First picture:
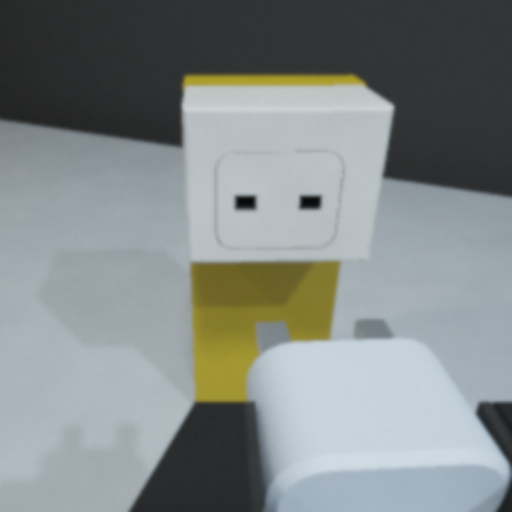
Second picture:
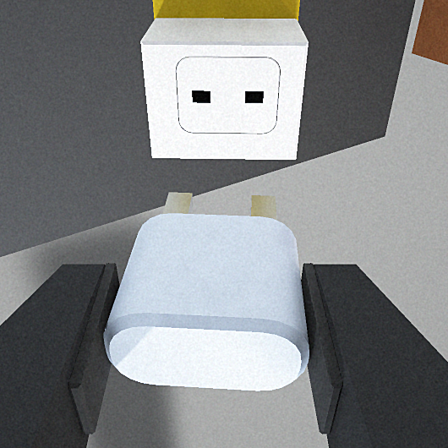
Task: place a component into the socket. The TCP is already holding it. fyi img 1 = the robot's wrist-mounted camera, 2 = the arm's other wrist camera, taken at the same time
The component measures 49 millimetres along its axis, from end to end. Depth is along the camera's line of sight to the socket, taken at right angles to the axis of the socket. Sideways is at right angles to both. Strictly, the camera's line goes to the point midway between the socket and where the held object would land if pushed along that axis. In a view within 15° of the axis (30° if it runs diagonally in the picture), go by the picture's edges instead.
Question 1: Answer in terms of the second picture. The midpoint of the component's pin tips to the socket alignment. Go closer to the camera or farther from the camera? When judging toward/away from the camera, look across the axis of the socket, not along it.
Farther

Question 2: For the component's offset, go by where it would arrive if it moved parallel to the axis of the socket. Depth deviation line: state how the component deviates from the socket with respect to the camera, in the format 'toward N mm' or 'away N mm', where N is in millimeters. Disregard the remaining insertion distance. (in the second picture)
toward 1.6 mm

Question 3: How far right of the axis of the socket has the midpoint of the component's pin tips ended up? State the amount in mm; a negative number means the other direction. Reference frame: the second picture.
-0.6

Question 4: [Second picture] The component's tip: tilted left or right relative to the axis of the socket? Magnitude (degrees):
Right, 2°

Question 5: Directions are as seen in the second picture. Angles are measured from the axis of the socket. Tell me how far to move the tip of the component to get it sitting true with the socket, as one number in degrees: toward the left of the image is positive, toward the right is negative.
2°
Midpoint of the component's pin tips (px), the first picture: (319, 327)
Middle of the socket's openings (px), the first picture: (278, 202)
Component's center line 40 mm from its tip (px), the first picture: (372, 460)
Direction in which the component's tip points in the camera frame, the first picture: [-0.06, -0.56, 0.83]
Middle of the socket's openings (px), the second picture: (227, 97)
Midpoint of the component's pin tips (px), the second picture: (221, 199)
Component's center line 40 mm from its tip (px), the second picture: (208, 318)
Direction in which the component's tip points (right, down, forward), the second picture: [0.06, -0.54, 0.84]
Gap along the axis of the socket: 76.0 mm
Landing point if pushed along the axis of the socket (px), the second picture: (226, 93)
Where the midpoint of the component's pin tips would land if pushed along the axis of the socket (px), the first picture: (279, 207)

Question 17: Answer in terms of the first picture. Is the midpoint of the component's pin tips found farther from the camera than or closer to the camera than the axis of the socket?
Farther
